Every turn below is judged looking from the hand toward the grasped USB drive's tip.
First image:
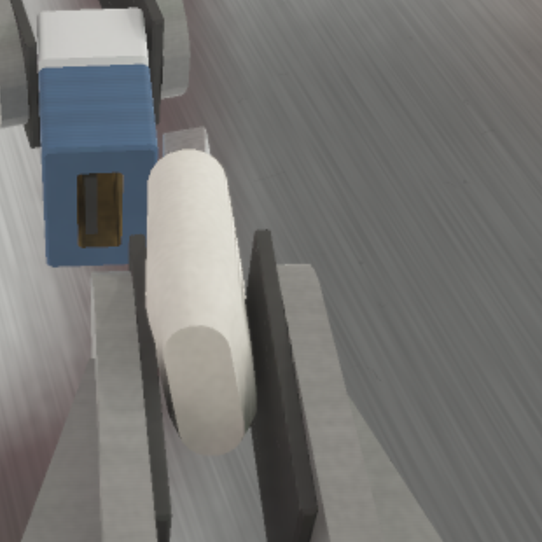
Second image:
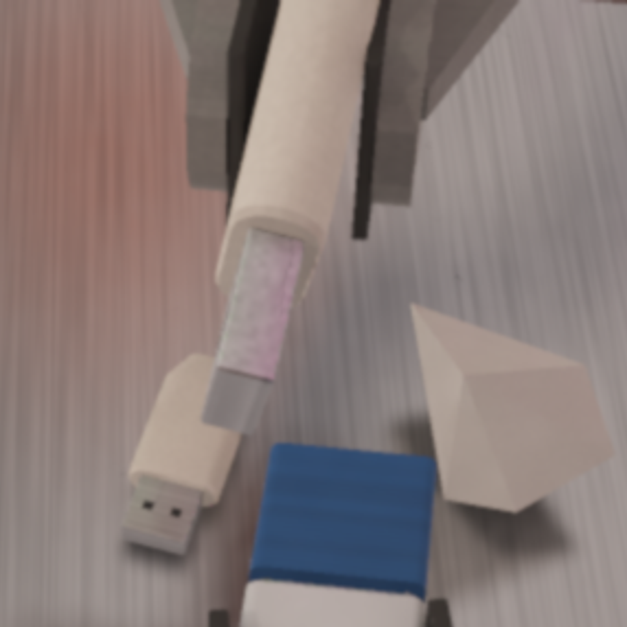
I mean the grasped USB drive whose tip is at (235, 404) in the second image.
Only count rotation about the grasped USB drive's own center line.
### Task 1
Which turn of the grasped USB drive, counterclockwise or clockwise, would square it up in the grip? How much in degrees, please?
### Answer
10° clockwise

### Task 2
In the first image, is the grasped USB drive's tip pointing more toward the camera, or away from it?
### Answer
Away
